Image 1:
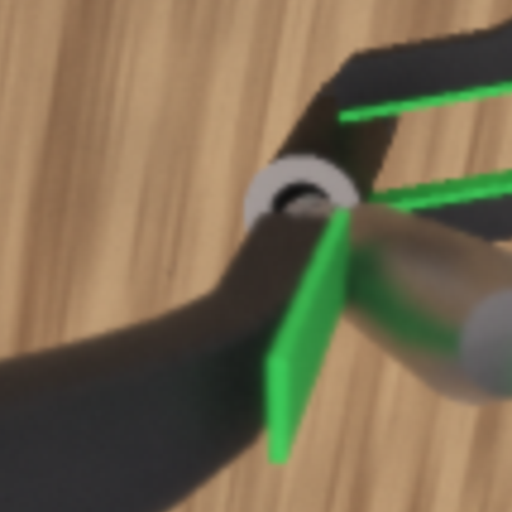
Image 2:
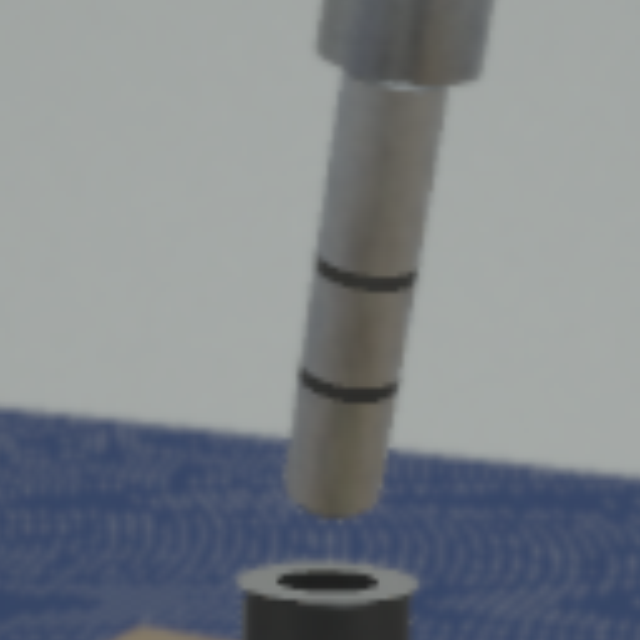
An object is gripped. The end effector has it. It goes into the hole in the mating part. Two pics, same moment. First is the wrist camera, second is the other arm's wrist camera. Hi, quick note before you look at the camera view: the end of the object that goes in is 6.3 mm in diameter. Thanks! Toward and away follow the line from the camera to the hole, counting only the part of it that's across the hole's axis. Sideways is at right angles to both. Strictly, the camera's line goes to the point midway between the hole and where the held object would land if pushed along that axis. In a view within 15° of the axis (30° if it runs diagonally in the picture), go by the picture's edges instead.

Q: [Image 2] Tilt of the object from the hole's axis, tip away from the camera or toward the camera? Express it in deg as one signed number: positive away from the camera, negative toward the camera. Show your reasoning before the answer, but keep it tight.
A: If it were straight, the object would be seen about 80° from end-on
It's seen about 60° from end-on
Its back end leans 80 - 60 = 20° toward the camera, so its tip points away from the camera
Answer: 20
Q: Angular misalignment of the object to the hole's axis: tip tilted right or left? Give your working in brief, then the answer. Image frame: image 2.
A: Tip at (330, 501)
30 mm back along its center line: (398, 59)
If it were straight, that would be at (342, 38)
The difference has a component of 54.0 px right
At about 16.46 px/mm, that's 54.0 / 16.46 = 3.3 mm
Its back end leans asin(3.3 / 30) = 6° that way, so its tip points left
Answer: Left
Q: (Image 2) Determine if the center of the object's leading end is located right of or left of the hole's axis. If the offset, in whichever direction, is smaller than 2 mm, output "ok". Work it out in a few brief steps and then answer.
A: Tip at (330, 501), hole at (327, 581)
Gap along the axis ≈ 5.8 mm
Pushed straight in, it lands at (327, 587)
Its miss has a component of 0.3 px right
Scale that way ≈ 15.06 px/mm
Offset = 0.3 / 15.06 = 0.0 mm
Answer: ok
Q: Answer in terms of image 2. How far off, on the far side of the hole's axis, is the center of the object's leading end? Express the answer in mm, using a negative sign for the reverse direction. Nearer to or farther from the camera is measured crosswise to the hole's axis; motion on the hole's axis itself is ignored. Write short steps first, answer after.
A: Image 2: tip at (330, 501), hole at (327, 581)
Image 1: tip at (310, 227), hole at (302, 214)
Let g be the gap along the axis, d the offset away from image 2's camera, and s the offset to the right in image 2
s ≈ 0.0 mm
In image 2 it looks 5.2 mm out along the axis: 0.98 g + 0.22 d = 5.2
In image 1 it looks 1.2 mm across the axis (right is positive): -0.73 d - 0.68 s = 1.2
Solving: g = 5.7 mm, d = -1.6 mm
Answer: -1.6
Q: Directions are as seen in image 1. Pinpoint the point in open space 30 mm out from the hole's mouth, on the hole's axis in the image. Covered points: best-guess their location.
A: (248, 316)
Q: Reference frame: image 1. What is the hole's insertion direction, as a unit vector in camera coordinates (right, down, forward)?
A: [0.03, -0.13, 0.99]
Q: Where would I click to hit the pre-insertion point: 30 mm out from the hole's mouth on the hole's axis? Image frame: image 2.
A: (339, 128)
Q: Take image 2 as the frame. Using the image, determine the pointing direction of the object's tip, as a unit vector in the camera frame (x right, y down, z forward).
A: [-0.15, 0.85, 0.51]
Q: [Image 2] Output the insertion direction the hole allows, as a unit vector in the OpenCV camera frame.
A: [-0.03, 0.98, 0.18]
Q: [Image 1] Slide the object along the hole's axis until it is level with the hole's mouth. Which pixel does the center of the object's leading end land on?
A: (318, 210)
